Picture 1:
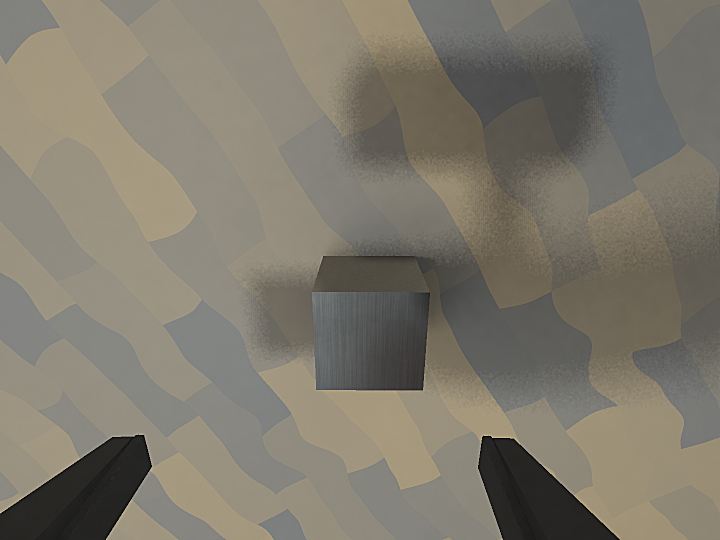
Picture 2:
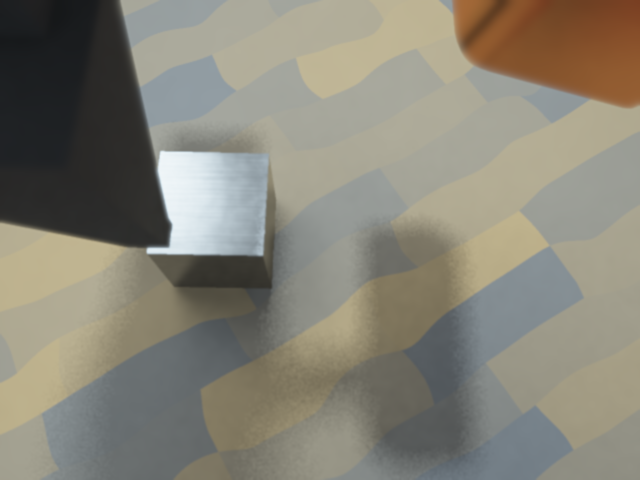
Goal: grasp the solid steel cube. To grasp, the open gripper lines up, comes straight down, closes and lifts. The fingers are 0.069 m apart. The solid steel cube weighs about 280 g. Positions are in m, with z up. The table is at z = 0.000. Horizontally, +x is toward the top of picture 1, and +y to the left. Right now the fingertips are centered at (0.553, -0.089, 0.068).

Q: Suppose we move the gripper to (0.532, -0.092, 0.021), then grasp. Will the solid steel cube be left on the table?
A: Yes
